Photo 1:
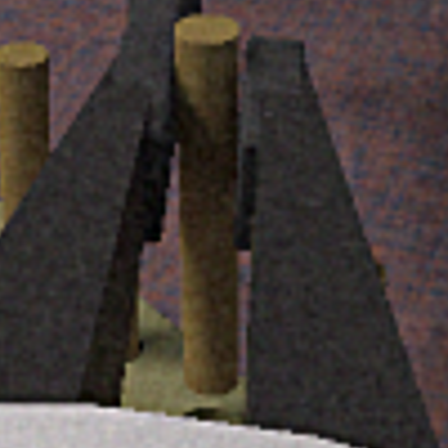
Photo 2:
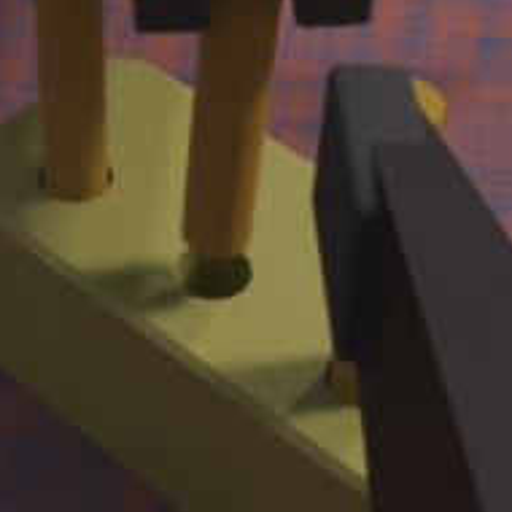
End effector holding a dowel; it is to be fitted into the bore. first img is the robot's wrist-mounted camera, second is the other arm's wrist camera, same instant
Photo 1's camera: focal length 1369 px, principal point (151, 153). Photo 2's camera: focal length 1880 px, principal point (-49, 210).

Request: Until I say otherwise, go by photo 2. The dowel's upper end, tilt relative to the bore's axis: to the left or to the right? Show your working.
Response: Bottom at (216, 233)
20 mm back along its center line: (234, 67)
If it were straight, that would be at (221, 67)
The difference has a component of 12.8 px to the right
At about 12.12 px/mm, that's 12.8 / 12.12 = 1.1 mm
Its upper end leans asin(1.1 / 20) = 3° that way, so its bottom points to the left
Answer: right
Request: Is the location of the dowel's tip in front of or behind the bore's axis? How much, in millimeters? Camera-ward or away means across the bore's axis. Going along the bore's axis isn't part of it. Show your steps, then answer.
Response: Photo 2: bottom at (216, 233), bore at (212, 271)
Photo 1: bottom at (212, 378), bore at (210, 428)
Let g be the gap along the axis, d the offset away from photo 2's camera, and s the offset to the right in photo 2
s ≈ 0.2 mm
In photo 2 it looks 3.5 mm out along the axis: 0.68 g + 0.74 d = 3.5
In photo 1 it looks 5.6 mm out along the axis: 0.74 g - 0.67 d + 0.07 s = 5.6
Solving: g = 6.5 mm, d = -1.2 mm
Answer: 1.2 mm in front
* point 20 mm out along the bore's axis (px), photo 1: (217, 287)
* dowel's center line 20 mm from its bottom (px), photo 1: (210, 230)
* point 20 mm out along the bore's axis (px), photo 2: (217, 114)
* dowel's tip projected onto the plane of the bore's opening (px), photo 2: (214, 280)
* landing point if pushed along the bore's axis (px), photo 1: (210, 421)
